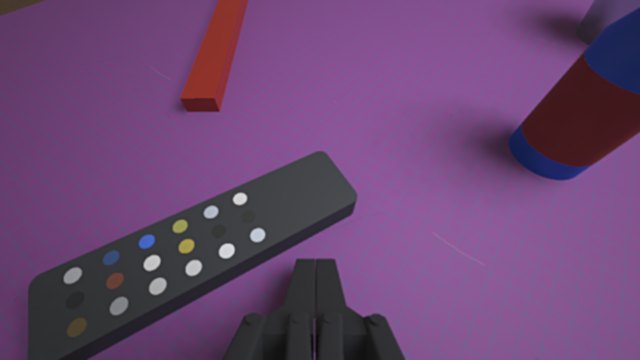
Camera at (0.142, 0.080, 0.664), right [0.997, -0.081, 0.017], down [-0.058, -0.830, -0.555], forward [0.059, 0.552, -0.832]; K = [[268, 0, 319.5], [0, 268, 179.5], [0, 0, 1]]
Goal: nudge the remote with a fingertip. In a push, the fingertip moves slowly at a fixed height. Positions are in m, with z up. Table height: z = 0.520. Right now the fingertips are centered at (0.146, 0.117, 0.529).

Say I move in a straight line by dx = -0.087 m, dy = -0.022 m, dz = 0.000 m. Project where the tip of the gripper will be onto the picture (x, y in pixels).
(116, 336)

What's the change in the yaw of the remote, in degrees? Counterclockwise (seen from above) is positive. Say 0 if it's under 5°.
0

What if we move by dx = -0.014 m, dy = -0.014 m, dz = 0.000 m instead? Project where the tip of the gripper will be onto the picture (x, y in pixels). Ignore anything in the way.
(287, 301)

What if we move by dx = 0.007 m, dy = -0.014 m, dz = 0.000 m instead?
(332, 296)
